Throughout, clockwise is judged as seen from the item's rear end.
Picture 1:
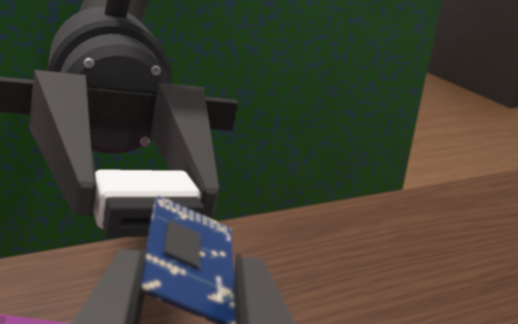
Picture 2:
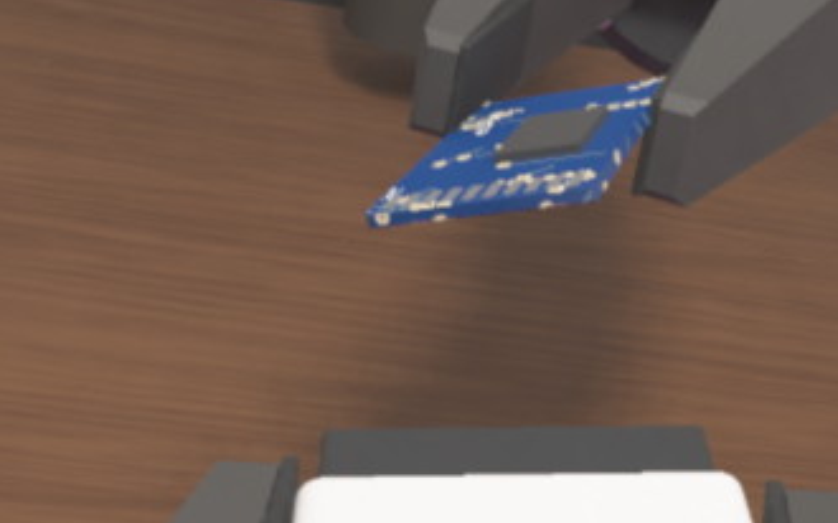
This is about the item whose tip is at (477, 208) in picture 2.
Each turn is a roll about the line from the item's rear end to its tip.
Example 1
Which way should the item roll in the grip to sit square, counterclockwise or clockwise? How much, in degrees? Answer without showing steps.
24 degrees counterclockwise
